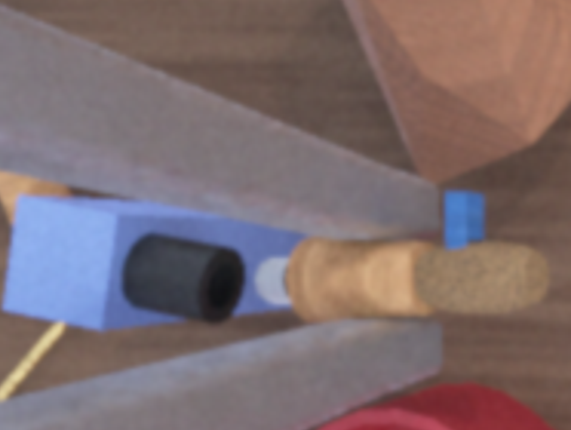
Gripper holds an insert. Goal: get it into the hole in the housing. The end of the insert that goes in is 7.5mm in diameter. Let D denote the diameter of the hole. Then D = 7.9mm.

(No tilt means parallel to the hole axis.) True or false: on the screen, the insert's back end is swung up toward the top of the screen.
True
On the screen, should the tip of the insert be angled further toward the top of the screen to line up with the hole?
Yes
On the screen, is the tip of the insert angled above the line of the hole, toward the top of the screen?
No
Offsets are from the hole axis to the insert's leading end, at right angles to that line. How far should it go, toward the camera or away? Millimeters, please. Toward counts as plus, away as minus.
+2.7 mm
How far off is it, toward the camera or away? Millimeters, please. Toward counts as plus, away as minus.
-2.7 mm
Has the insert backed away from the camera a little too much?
Yes
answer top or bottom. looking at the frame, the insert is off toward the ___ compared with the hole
top
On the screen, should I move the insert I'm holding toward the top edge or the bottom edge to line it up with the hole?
bottom
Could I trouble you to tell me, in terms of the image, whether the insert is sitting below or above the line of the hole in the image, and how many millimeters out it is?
Above, 2.3 mm
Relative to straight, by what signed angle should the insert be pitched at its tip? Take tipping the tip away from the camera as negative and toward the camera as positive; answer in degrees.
+10°
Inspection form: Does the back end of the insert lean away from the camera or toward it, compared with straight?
The back end leans 10° toward the camera.
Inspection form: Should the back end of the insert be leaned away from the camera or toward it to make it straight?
The back end should be leaned 10° away from the camera.
